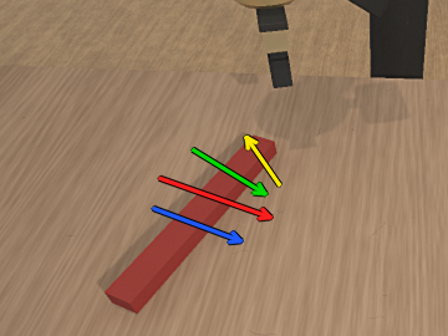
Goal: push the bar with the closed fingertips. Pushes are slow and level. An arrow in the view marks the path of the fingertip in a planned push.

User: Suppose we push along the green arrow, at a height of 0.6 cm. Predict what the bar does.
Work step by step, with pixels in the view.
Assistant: The push goes from [193, 149] to [265, 193].
In the view, it goes mostly right.
The center of mass is at [202, 212].
The push's line passes above the center of mass.
Pushing right, above the center of mass, turns it clockwise.
Answer: It slides, and turns clockwise by about 30° (seen from above).
